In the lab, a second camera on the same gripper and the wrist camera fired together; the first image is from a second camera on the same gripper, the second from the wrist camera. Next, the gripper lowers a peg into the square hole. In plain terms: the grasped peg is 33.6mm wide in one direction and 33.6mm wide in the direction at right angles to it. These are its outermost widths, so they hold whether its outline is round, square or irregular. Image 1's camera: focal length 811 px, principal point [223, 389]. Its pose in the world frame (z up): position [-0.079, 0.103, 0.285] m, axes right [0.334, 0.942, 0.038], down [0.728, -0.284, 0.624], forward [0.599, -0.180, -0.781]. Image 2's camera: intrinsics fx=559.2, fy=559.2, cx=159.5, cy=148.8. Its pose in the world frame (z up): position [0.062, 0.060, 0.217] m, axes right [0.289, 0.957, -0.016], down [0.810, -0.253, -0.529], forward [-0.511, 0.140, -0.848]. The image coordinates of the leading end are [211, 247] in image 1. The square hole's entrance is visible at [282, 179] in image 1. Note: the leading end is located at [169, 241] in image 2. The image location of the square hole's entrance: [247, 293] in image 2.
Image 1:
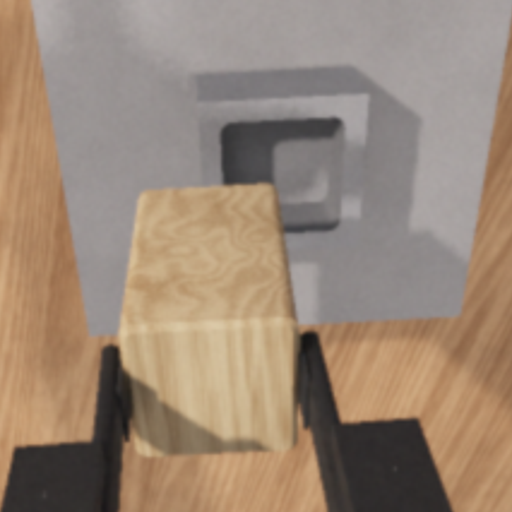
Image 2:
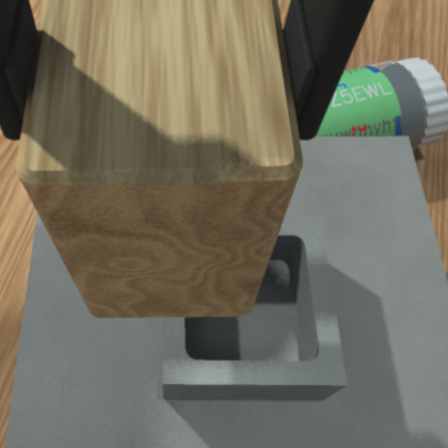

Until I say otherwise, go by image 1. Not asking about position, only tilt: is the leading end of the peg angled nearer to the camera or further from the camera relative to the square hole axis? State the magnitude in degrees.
0 deg
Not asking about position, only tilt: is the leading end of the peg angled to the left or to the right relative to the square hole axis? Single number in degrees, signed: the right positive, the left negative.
+1
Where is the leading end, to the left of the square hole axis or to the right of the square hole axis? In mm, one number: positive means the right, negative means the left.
-21
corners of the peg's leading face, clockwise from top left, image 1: [143, 192], [273, 186], [274, 296], [156, 302]
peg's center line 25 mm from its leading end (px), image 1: [212, 300]
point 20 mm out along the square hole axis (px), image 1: [289, 210]
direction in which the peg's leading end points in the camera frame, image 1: [-0.01, -0.63, 0.78]
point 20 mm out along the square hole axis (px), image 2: [257, 268]
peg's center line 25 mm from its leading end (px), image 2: [166, 187]
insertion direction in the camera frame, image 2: [0.02, 0.53, 0.85]
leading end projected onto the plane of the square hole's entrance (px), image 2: [169, 294]
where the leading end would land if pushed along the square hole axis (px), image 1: [208, 183]
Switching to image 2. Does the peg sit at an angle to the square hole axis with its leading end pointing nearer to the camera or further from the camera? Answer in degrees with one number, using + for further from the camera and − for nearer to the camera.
0
